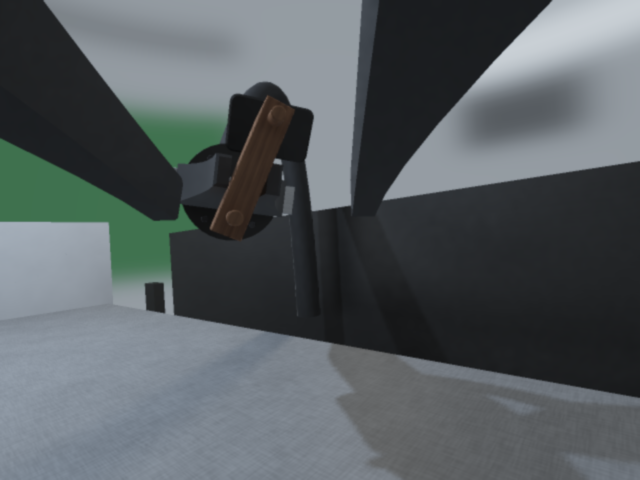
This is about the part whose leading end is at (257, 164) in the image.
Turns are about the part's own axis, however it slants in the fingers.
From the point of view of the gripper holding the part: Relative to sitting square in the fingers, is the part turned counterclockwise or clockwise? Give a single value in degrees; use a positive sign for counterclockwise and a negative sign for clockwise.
+16
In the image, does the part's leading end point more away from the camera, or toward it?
Toward
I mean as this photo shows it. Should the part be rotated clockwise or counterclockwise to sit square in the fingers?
Counterclockwise
